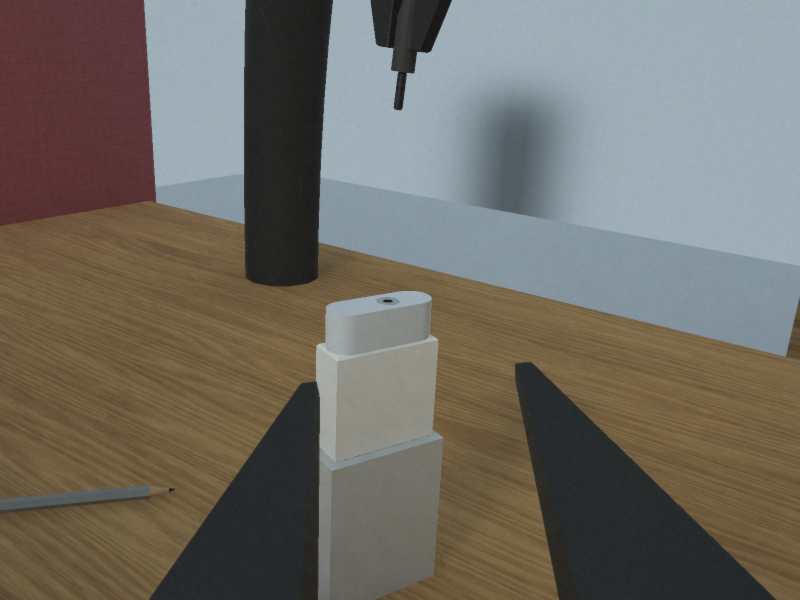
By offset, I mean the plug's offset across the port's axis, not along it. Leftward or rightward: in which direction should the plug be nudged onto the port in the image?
Leftward
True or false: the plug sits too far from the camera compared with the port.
False
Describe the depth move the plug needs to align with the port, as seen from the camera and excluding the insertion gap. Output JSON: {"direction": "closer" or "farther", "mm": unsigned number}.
{"direction": "farther", "mm": 3.3}
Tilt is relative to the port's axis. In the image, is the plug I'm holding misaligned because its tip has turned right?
No
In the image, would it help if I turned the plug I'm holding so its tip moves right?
Yes
